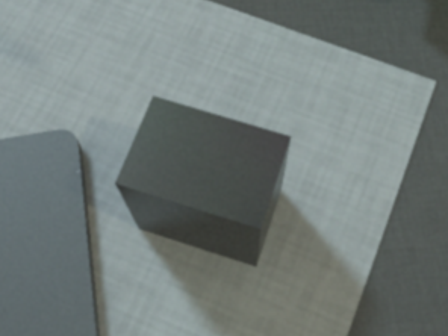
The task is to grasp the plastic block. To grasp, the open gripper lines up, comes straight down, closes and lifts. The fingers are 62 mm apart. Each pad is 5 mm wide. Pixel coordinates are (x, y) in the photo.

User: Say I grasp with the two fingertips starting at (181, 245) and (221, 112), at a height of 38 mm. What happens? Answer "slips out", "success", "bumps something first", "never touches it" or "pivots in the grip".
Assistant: success
